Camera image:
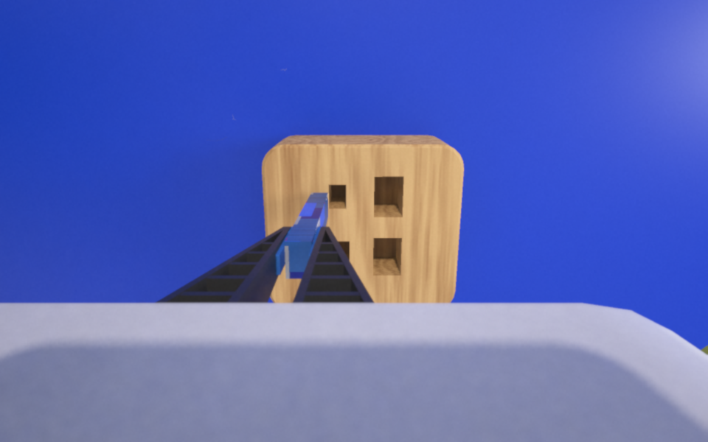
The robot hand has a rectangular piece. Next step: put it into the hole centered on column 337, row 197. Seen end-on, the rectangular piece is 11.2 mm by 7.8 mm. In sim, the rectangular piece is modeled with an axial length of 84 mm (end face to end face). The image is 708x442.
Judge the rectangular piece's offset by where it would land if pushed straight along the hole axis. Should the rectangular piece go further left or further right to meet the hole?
right
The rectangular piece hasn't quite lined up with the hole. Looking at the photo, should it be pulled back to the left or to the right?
It should be pulled back to the right.
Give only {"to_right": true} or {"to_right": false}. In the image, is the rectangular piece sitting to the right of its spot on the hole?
{"to_right": false}
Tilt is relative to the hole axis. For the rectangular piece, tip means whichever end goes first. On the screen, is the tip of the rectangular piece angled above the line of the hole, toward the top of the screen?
No
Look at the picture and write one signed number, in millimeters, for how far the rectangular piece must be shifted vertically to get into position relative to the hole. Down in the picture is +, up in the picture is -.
-3.1 mm
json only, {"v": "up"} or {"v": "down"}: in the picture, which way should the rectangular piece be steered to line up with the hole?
{"v": "up"}
